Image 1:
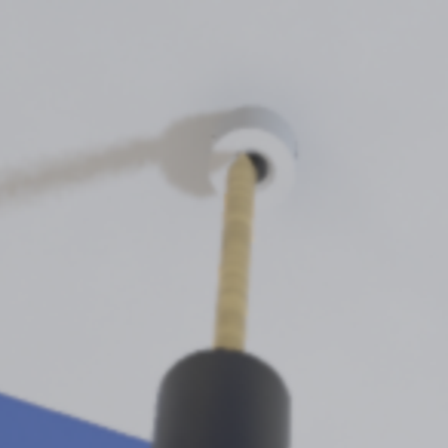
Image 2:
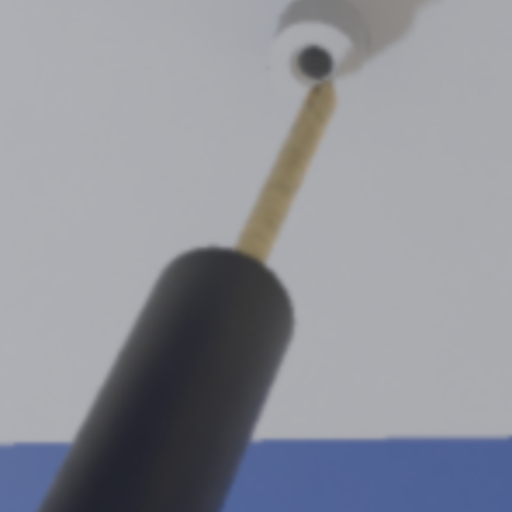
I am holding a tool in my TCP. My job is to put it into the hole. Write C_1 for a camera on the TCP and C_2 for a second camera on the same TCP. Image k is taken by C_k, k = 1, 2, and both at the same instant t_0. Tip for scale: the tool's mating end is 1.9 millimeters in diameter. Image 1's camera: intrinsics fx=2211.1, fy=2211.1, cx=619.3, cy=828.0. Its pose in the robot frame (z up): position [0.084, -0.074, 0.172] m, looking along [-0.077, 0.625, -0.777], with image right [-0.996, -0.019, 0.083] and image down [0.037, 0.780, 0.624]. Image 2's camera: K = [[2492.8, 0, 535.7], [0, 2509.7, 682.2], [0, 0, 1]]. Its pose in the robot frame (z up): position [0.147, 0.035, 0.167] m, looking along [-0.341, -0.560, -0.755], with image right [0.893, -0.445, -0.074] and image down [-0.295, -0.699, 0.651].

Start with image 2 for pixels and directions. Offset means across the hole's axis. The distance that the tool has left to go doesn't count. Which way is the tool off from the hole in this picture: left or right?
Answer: right

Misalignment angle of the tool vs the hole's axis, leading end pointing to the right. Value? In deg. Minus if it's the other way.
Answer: 4

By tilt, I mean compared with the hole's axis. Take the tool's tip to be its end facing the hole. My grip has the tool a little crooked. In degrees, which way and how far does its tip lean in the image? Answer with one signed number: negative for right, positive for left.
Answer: -4°

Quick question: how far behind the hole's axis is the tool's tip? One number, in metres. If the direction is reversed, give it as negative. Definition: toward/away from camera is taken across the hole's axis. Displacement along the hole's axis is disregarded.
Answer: 0.0005

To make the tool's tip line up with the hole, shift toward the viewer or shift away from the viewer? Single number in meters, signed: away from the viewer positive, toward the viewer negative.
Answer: -0.0005

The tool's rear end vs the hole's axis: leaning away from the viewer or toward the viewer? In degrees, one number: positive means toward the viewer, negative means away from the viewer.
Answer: 3

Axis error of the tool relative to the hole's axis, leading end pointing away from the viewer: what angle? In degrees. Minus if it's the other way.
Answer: 3
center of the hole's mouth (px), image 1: (251,170)
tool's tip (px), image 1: (243,153)
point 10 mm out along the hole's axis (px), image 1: (244,233)
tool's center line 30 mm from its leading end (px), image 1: (224,409)
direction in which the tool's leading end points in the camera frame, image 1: [-0.09, -0.69, 0.72]
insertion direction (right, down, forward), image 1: [-0.08, -0.62, 0.78]
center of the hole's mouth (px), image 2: (314,65)
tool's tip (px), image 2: (330,80)
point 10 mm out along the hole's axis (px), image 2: (289,147)
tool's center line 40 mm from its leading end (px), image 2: (175,416)
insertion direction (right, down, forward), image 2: [0.07, -0.65, 0.76]
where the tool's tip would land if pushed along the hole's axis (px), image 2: (330,79)
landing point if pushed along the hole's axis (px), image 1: (243,152)
